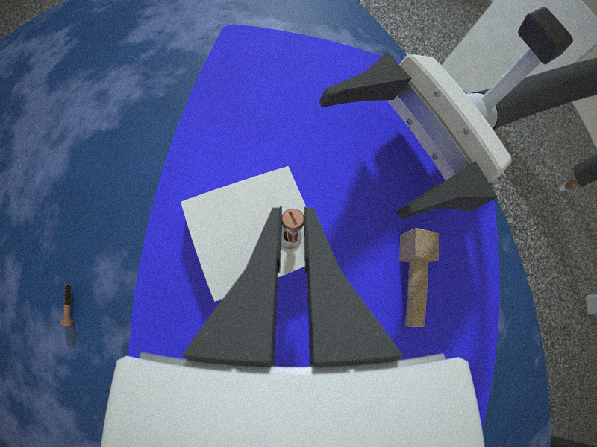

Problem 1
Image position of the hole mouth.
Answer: (289, 235)
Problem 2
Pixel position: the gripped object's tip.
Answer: (292, 238)
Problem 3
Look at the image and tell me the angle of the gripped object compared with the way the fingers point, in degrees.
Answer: 68.0°
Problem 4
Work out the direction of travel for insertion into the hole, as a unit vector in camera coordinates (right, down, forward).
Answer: [-0.18, 0.25, 0.95]
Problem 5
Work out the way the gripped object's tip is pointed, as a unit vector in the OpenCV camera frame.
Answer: [-0.02, 0.38, 0.92]
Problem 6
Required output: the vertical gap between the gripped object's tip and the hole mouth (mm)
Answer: 4 mm
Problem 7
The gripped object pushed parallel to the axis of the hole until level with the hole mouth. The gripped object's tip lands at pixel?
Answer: (291, 240)
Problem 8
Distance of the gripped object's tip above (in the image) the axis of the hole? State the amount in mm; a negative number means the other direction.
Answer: -3
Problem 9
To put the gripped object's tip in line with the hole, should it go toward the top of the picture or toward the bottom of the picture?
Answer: up
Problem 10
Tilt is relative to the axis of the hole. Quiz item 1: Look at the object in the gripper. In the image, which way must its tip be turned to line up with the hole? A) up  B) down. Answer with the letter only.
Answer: A
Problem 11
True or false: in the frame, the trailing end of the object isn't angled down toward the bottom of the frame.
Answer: True
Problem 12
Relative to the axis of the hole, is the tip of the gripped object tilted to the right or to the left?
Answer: right
